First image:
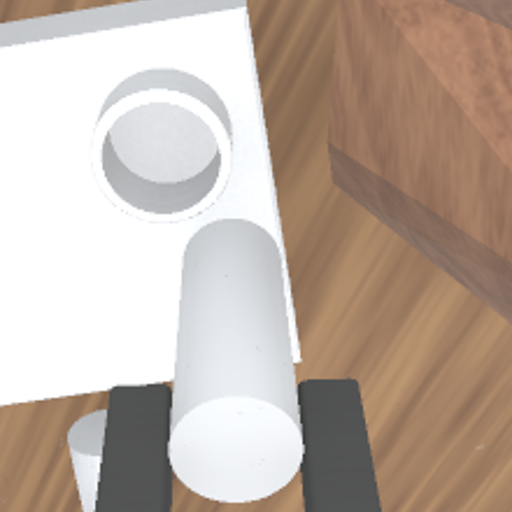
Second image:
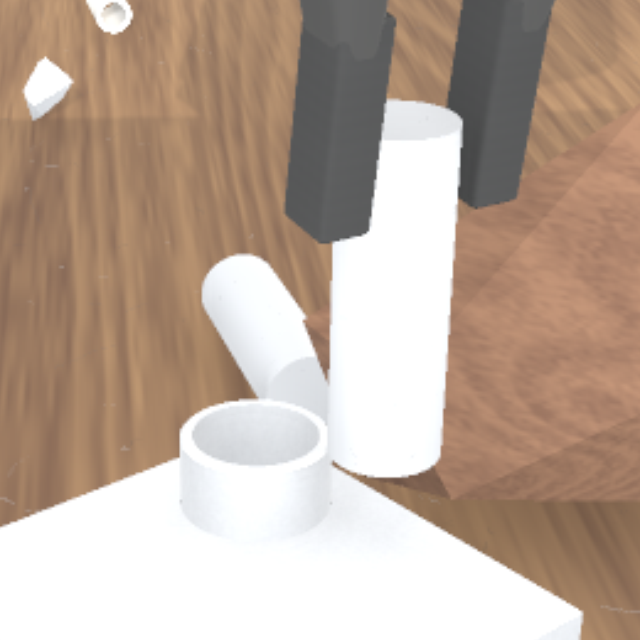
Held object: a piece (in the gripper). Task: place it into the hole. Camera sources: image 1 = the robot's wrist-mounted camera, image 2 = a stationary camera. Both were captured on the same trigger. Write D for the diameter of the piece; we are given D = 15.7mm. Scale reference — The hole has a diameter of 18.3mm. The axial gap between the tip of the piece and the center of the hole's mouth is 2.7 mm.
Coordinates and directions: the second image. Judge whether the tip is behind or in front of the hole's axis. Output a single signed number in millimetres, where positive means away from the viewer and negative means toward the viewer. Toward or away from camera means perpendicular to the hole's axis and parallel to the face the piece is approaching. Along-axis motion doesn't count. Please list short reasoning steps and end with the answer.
The second image: tip at (383, 448), hole at (256, 434)
The first image: tip at (231, 262), hole at (161, 159)
Let g be the gap along the axis, d the offset away from the second image's camera, and s the offset to the right in the second image
s ≈ 18.0 mm
In the second image it looks -1.9 mm out along the axis: 0.87 g + 0.48 d - 0.02 s = -1.9
In the first image it looks 14.4 mm out along the axis: 0.37 g - 0.85 d + 0.37 s = 14.4
Solving: g = 2.6 mm, d = -8.0 mm
Final answer: -8.0
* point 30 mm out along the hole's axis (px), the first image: (148, 249)
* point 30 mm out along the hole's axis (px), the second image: (257, 237)
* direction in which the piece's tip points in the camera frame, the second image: [-0.02, 0.87, 0.49]
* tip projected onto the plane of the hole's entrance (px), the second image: (383, 465)
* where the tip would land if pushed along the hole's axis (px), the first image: (231, 255)
